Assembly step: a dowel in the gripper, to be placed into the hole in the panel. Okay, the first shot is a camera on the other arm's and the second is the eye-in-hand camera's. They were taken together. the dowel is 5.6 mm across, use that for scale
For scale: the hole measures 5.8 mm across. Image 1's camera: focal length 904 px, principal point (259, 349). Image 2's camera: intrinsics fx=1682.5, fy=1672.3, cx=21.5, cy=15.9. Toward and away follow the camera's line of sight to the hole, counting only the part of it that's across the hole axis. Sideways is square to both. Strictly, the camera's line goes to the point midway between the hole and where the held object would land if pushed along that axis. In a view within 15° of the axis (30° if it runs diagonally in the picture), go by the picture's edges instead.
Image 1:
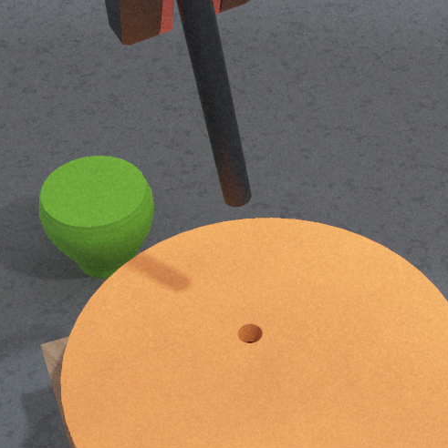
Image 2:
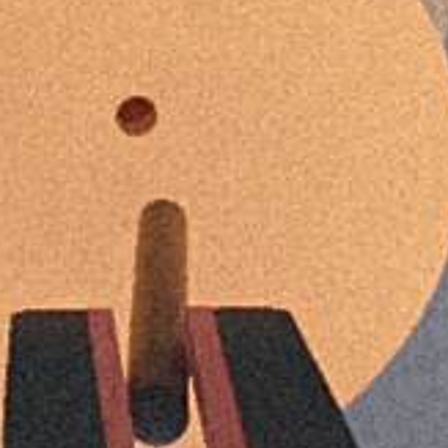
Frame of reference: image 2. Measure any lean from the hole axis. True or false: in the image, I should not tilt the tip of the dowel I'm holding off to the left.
False
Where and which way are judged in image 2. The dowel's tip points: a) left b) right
b
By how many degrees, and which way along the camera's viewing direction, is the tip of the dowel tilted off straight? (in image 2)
4° away from the camera
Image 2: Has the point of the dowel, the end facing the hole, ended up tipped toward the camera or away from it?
Away from it
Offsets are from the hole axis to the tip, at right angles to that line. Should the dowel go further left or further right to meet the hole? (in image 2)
right
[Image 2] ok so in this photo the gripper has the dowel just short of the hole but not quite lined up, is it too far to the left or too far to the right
too far to the left
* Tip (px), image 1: (237, 196)
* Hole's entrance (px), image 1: (249, 333)
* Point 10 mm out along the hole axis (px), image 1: (249, 305)
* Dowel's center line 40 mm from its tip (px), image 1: (199, 21)
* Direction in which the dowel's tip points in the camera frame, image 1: [0.13, 0.56, 0.82]
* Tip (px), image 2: (162, 222)
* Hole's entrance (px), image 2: (136, 116)
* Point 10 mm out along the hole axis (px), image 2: (145, 135)
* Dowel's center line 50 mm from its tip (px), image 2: (156, 410)
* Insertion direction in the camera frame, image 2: [-0.05, -0.20, 0.98]
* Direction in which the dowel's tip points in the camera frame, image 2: [0.09, -0.19, 0.98]
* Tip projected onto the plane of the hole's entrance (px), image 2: (121, 119)
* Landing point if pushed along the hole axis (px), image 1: (243, 338)
